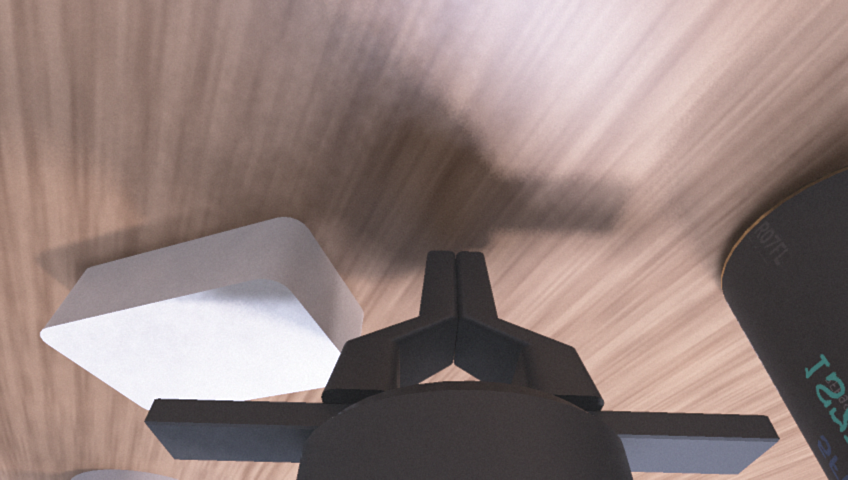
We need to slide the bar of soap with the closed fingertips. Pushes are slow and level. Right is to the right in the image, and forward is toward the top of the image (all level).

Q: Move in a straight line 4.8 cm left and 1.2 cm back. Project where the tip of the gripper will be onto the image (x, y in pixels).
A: (300, 303)

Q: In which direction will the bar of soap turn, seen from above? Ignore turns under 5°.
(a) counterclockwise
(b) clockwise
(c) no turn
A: c

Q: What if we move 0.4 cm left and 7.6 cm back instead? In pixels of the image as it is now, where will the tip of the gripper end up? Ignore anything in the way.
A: (436, 403)

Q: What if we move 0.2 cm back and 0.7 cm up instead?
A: (453, 300)
